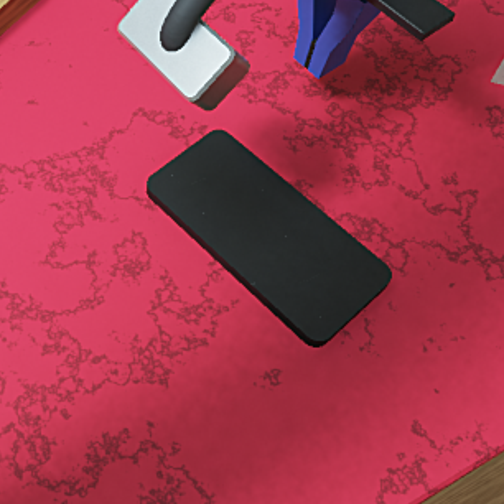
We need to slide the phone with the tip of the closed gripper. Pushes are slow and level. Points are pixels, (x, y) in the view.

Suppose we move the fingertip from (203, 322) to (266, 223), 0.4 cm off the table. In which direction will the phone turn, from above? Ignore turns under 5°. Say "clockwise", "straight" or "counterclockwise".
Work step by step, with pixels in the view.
In the view, it goes mostly up.
The center of mass is at (263, 230).
The push's line passes through the center of mass.
Pushing up, through the center of mass, slides it with almost no turn.
Answer: straight
